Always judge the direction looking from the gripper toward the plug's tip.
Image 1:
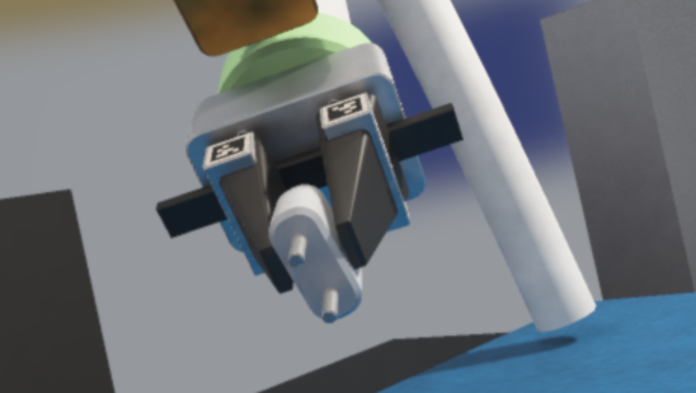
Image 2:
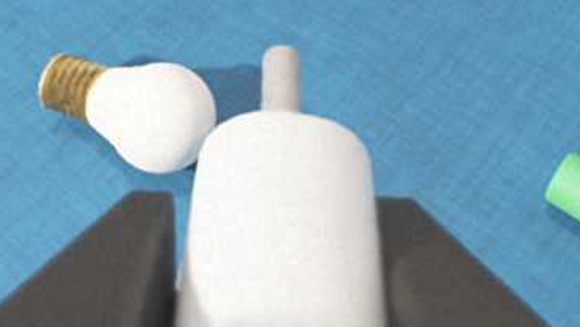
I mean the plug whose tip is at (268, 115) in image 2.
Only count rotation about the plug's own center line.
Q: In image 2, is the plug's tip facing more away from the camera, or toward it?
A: away
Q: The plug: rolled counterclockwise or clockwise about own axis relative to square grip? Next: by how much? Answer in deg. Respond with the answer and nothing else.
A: clockwise, 9°
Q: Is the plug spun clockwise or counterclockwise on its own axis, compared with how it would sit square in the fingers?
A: clockwise
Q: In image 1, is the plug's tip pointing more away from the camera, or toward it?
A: toward
